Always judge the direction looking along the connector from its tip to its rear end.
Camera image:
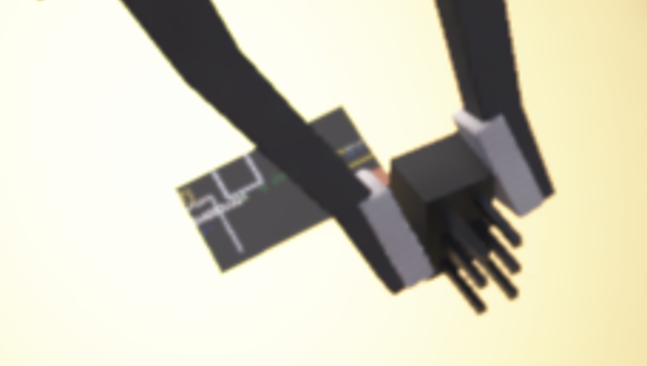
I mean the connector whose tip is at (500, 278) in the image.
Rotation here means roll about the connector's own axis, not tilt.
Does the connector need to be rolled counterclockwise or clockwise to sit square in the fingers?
counterclockwise
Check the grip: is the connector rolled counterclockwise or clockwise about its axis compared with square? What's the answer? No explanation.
clockwise
